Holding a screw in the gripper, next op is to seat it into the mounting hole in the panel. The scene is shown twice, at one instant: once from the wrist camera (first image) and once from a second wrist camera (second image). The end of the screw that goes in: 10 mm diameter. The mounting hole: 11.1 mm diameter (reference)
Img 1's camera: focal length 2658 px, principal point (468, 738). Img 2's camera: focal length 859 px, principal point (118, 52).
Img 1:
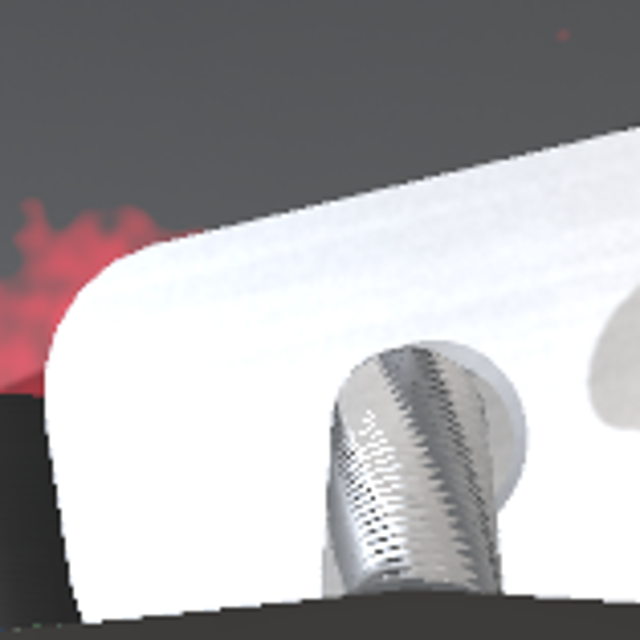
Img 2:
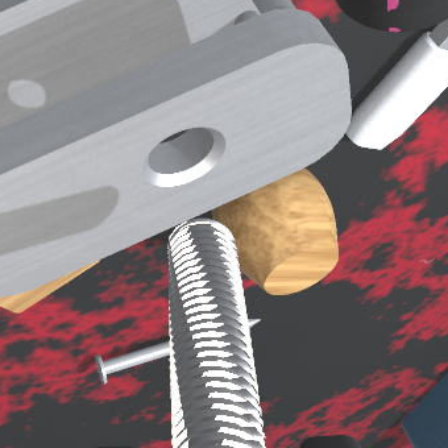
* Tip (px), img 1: (408, 419)
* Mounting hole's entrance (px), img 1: (430, 441)
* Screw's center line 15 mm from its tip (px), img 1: (410, 505)
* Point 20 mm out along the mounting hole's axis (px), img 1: (333, 411)
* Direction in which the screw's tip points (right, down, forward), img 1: [-0.03, -0.44, 0.90]
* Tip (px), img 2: (201, 245)
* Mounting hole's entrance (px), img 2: (184, 157)
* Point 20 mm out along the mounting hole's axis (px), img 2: (236, 265)
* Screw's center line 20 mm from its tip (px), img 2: (209, 340)
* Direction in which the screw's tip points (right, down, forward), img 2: [0.04, -0.37, 0.93]
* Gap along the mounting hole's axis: 15.4 mm
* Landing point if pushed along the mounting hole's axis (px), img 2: (164, 164)
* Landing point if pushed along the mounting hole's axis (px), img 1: (477, 442)

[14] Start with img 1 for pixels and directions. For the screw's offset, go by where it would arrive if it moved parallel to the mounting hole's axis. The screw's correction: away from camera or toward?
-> Away from the camera.

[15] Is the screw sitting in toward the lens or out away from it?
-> in

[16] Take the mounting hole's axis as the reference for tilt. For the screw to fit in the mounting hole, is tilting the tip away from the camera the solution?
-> No

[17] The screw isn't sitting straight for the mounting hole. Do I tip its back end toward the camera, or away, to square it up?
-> Away

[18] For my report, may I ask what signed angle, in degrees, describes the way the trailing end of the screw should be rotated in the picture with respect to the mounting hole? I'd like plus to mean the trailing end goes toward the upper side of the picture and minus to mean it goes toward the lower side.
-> +18°
